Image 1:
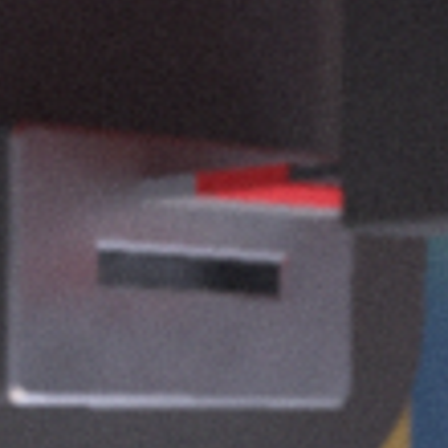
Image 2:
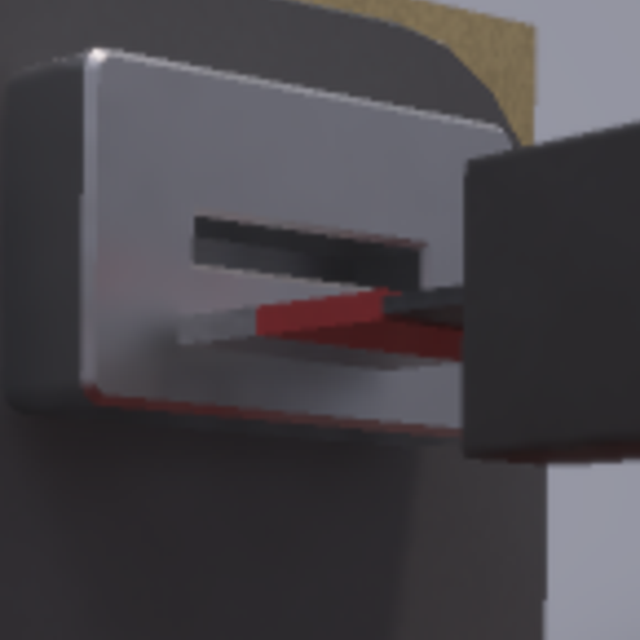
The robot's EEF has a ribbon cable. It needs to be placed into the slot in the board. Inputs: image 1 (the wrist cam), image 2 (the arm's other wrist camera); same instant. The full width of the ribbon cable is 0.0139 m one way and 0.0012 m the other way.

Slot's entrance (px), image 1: (196, 272)
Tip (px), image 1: (231, 199)
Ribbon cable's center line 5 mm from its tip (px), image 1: (303, 191)
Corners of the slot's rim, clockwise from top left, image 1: (101, 247), (284, 260), (284, 295), (101, 285)
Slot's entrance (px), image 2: (316, 255)
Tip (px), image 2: (287, 344)
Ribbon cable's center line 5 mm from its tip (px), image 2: (384, 332)
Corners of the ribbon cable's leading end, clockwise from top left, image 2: (179, 316), (388, 344), (387, 370), (178, 345)
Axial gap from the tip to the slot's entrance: 0.4 mm
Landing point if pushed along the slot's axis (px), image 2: (279, 345)
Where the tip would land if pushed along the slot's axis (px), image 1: (225, 200)
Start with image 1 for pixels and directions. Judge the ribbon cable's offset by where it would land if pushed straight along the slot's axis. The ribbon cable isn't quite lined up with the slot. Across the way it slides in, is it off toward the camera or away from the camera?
away
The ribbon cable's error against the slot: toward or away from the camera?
Away
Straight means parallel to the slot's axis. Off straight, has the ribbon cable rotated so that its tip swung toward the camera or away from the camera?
Away from the camera
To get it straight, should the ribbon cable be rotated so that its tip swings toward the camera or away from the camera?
Toward the camera
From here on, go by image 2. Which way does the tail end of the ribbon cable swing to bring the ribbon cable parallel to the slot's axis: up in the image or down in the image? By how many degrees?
1 deg up
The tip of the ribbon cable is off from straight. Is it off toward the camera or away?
toward
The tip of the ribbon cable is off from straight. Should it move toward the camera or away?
away
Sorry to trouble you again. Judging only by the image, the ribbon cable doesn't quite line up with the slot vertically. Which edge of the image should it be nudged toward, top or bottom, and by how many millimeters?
Top, 3.6 mm
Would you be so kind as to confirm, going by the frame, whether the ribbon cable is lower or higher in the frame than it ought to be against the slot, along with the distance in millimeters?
Lower, 3.6 mm
